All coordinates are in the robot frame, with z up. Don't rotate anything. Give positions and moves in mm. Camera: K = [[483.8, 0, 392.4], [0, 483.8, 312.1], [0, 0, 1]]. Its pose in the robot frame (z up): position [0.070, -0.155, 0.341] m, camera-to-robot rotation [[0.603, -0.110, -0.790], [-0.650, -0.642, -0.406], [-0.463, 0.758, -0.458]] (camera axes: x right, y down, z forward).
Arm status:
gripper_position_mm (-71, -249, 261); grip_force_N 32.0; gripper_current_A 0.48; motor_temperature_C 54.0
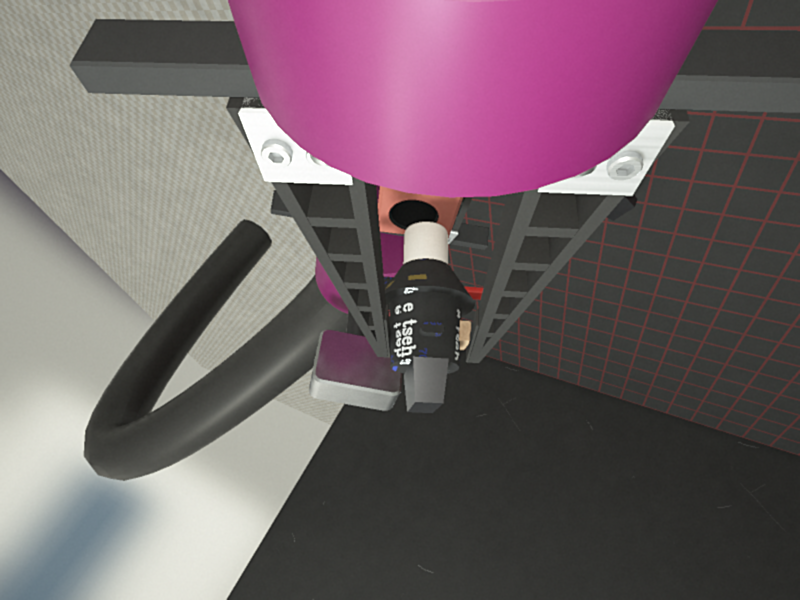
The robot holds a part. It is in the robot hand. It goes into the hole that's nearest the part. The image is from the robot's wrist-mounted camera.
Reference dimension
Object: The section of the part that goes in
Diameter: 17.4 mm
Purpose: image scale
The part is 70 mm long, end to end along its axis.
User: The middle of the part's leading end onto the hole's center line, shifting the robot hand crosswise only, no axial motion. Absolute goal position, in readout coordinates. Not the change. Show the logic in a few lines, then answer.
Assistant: Now at (-71, -249, 261)
Move by (1, 7, 3)
x: -71 + 1 = -70
y: -249 + 7 = -242
z: 261 + 3 = 264
Final answer: (-70, -242, 264)
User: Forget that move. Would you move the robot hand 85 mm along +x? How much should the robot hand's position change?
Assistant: (85, 0, 0)
